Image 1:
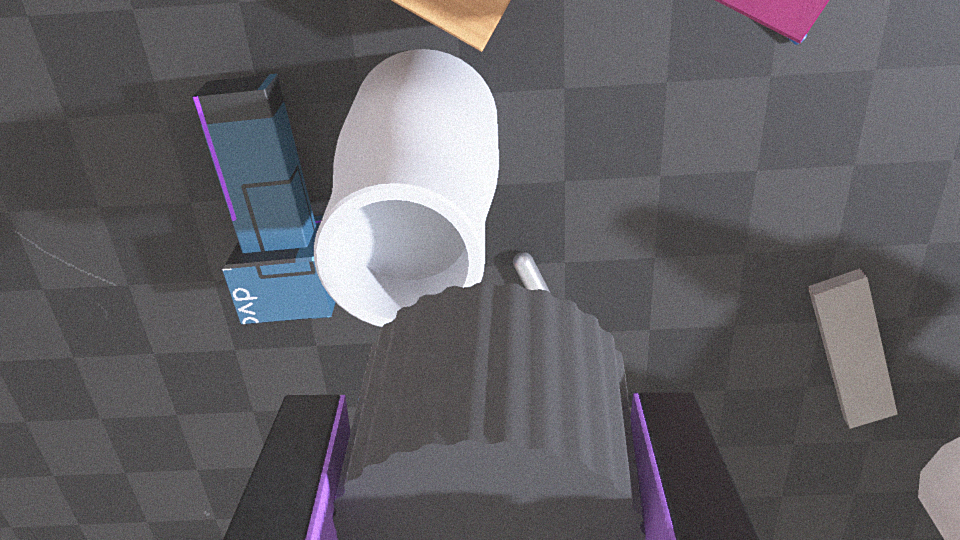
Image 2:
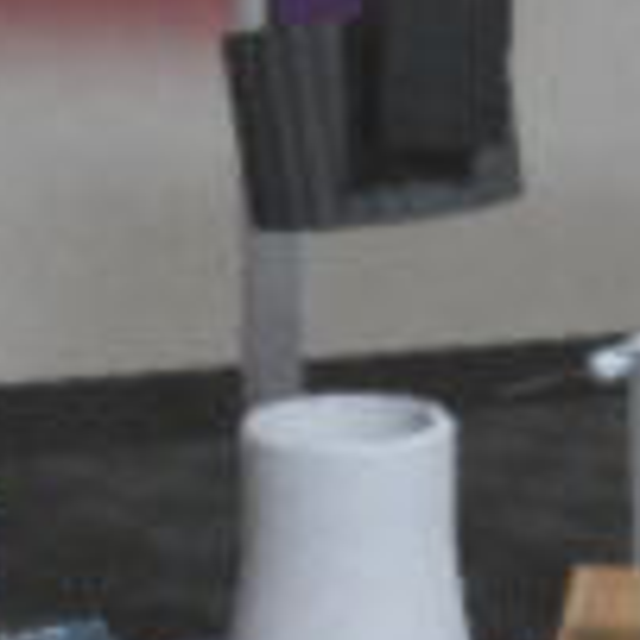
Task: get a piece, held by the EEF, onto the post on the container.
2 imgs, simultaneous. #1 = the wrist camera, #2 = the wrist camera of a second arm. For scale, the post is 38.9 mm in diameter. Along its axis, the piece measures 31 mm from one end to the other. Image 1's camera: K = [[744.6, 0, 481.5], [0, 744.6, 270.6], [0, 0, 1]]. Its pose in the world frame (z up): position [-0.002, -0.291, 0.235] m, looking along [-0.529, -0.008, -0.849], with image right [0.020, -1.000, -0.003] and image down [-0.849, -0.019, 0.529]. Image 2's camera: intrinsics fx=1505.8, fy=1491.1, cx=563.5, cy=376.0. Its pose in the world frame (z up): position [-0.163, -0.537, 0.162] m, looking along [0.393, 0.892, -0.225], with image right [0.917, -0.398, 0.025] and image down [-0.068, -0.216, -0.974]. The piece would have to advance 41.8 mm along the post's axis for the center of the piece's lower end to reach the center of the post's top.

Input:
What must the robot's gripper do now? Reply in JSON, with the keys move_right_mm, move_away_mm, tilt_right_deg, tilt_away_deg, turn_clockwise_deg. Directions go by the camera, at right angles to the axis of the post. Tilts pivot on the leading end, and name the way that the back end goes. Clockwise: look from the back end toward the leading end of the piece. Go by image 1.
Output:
{"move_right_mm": -21.3, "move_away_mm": 2.8, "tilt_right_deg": 2, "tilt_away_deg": -7, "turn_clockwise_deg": 0}
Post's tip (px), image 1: (399, 262)
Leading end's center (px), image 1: (495, 380)
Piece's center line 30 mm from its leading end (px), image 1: (487, 530)
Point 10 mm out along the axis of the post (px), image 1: (394, 286)
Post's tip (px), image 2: (348, 419)
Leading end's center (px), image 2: (388, 210)
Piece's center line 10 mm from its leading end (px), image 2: (380, 150)
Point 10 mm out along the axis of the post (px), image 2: (348, 367)
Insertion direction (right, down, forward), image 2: [-0.02, 0.97, 0.22]
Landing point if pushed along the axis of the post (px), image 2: (388, 448)
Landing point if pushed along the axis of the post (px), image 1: (493, 260)
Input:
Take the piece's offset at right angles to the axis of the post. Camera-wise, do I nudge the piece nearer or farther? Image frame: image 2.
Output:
farther
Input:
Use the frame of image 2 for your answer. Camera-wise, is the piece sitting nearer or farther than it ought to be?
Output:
nearer
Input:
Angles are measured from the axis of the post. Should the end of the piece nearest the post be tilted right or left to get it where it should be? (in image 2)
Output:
left
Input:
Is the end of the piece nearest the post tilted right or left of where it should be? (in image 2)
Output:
right
